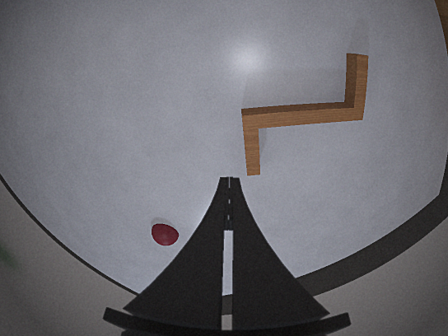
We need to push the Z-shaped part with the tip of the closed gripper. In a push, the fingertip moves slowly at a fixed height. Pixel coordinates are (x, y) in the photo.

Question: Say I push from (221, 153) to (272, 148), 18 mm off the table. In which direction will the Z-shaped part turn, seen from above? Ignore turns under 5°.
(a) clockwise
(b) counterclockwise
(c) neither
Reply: b

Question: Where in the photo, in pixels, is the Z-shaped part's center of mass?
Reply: (306, 113)

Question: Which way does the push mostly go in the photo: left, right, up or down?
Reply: right
